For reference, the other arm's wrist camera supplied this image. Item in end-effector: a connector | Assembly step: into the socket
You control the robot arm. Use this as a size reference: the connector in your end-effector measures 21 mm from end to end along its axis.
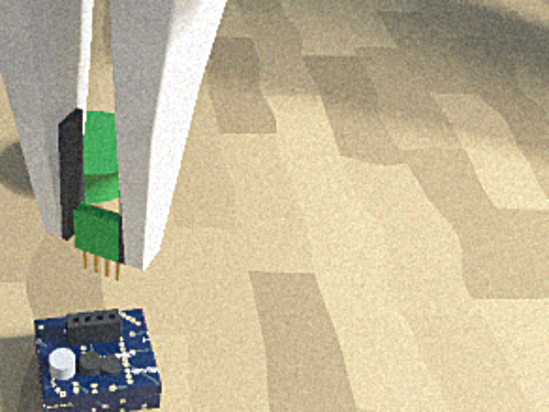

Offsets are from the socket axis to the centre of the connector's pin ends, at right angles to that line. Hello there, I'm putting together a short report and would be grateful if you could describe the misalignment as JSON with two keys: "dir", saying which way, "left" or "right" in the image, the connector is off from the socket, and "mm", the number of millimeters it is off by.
{"dir": "right", "mm": 2.0}
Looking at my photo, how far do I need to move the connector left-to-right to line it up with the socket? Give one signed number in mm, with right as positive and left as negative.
-2.0 mm
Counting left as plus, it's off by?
-2.0 mm
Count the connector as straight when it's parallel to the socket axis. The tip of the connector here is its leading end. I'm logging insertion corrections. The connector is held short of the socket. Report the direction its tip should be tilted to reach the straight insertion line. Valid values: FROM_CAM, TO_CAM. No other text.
FROM_CAM
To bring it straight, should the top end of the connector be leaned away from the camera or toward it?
Lean it 7 degrees toward the camera.
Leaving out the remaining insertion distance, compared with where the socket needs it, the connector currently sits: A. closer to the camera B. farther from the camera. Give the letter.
B
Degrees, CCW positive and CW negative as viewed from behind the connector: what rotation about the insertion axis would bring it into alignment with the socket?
39°
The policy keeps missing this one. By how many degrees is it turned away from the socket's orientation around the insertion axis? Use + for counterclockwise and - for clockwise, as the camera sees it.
-39°
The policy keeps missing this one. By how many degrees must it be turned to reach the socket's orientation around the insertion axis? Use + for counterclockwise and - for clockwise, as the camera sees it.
39°
